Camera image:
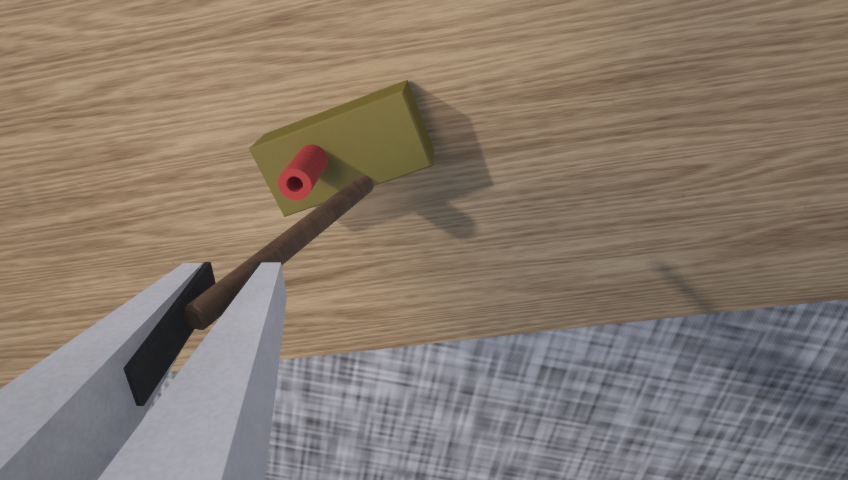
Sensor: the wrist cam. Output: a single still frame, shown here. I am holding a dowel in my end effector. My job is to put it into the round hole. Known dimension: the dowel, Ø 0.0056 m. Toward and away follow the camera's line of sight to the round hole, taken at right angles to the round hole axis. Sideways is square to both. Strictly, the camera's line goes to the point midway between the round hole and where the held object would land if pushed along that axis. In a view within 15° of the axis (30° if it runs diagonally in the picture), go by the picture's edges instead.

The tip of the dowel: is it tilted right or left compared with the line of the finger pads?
right

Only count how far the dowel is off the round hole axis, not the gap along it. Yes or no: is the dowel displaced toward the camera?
Yes

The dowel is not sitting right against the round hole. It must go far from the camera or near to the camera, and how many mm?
Far from the camera, by 32.9 mm.

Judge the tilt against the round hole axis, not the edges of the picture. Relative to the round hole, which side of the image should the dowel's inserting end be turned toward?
Left

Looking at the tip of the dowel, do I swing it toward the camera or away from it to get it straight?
Away
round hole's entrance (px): (294,184)
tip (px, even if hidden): (366,183)
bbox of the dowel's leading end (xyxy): [359, 176, 372, 189]
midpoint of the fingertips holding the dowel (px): (237,277)
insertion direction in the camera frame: [0.05, -0.44, 0.90]
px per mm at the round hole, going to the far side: 2.4
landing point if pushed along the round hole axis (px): (383,138)
